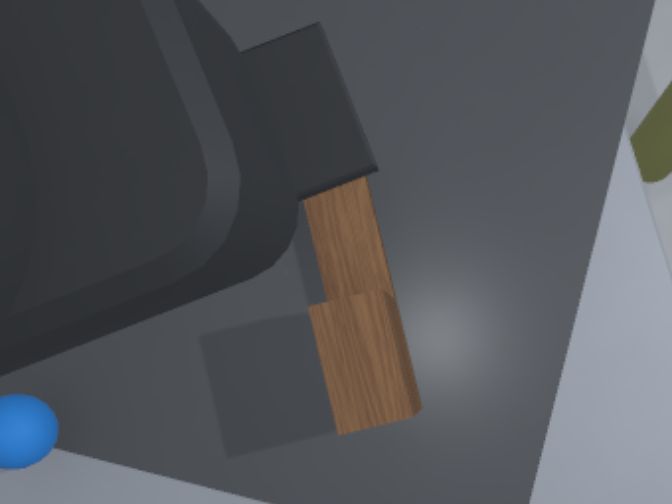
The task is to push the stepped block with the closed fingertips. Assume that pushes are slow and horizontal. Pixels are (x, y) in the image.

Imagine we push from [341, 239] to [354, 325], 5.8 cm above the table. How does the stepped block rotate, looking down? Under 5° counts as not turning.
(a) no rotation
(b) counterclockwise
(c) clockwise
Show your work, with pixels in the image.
In the image, it goes mostly down.
The center of mass is at [365, 335]. Projected to the push's height, it's at [356, 333].
The push's line passes through the center of mass.
Pushing down, through the center of mass, slides it with almost no turn.
Answer: a
